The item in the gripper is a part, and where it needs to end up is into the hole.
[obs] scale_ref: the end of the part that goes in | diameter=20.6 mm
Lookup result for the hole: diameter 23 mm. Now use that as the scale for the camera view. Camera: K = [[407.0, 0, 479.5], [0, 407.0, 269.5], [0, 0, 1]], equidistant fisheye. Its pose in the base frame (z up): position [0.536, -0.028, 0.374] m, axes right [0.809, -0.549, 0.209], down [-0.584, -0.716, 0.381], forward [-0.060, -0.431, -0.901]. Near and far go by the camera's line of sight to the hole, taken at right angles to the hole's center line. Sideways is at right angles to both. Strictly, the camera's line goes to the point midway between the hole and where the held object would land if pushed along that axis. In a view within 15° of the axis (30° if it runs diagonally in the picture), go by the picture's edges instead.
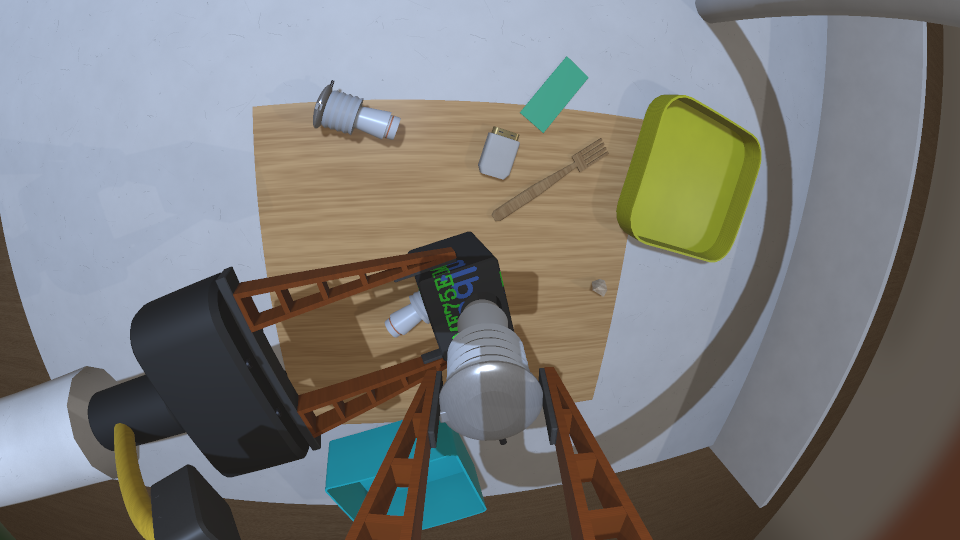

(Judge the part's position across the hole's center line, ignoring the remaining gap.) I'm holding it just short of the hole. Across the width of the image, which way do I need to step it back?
To the right.
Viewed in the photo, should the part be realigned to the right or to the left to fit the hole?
Right
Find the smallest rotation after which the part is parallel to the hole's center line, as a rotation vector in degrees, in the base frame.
[7, 11, 0]
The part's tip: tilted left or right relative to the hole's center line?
Right
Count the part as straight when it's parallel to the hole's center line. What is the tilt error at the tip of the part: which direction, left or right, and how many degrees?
Right, 12°
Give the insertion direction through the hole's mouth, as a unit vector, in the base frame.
[-0.07, 0.02, -1.00]
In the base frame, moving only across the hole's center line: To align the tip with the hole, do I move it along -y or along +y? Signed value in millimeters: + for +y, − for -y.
-2.6
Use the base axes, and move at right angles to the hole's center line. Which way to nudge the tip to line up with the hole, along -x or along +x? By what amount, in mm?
+x, 0.9 mm
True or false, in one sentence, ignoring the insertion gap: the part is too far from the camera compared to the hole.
False, it is not too far from the camera.
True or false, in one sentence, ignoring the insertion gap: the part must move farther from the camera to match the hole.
True, it must move farther from the camera.
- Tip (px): (481, 316)
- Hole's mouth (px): (481, 311)
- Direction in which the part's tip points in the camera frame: [-0.05, -0.38, 0.92]
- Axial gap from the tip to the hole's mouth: 8.2 mm
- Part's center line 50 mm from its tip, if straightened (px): (515, 371)
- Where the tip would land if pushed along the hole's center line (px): (477, 309)
